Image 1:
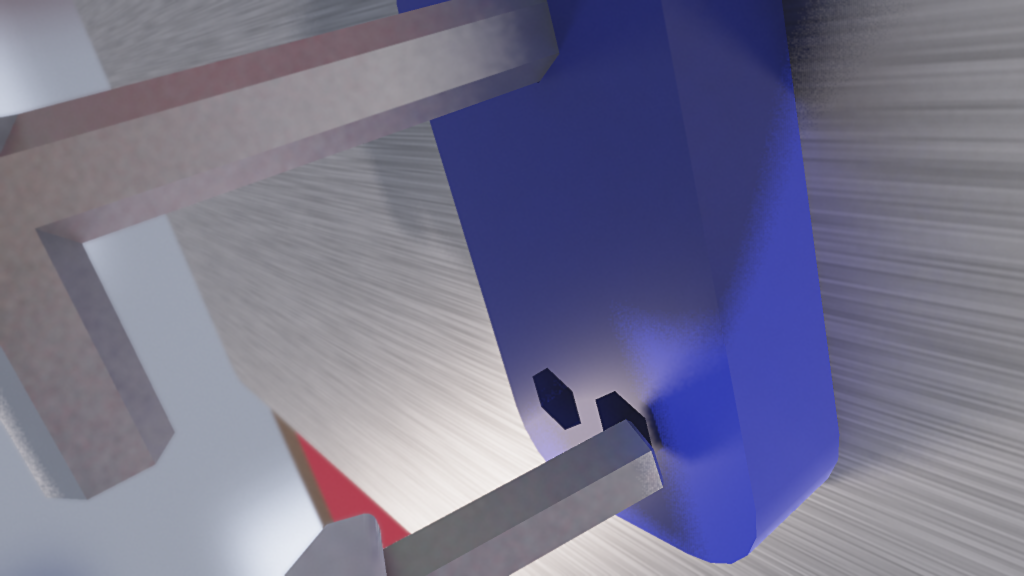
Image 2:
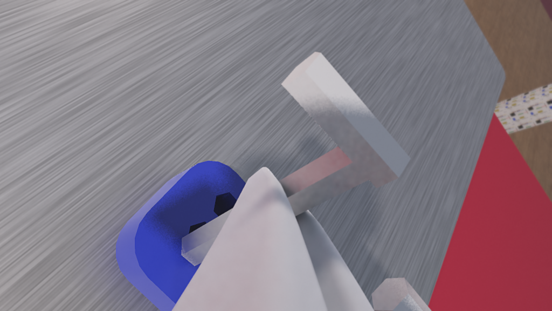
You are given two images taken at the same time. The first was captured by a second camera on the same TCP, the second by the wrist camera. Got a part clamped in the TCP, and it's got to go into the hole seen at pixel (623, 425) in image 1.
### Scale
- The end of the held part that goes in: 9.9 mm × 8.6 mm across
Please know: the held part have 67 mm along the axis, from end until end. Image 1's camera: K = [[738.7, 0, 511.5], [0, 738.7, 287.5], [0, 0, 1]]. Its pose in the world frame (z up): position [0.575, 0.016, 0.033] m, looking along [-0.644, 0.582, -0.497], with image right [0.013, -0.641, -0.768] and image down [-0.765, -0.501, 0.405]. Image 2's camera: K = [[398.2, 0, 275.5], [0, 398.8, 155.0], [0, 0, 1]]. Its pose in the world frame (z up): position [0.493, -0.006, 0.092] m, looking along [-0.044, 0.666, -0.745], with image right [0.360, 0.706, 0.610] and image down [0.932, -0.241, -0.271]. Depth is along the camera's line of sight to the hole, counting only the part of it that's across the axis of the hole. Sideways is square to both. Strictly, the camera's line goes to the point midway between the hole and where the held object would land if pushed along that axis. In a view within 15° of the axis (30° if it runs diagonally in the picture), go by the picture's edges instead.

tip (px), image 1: (641, 453)
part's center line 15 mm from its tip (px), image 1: (530, 514)
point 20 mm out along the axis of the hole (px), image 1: (499, 515)
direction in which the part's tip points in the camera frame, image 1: [0.88, -0.40, 0.27]
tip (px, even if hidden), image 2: (193, 249)
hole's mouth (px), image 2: (201, 238)
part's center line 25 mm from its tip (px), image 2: (250, 218)
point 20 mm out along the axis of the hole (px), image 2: (237, 229)
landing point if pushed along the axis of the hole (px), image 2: (189, 250)
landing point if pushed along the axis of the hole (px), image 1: (656, 442)

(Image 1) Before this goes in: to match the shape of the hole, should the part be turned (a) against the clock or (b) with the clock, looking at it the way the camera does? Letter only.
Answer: b

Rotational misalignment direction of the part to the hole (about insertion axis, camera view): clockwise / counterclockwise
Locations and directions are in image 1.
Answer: counterclockwise

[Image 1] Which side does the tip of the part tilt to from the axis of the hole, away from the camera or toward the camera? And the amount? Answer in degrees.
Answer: toward, 12 deg

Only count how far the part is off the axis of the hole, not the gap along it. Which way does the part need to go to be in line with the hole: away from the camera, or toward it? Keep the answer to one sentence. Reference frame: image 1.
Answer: It needs to go away from the camera.

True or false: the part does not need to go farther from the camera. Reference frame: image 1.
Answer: False

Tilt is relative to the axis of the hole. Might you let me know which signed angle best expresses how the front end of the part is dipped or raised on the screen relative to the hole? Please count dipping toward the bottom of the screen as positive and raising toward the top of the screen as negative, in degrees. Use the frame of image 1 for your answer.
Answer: +7°

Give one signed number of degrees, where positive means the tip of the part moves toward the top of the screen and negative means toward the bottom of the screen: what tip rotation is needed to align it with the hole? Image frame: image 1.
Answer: 7
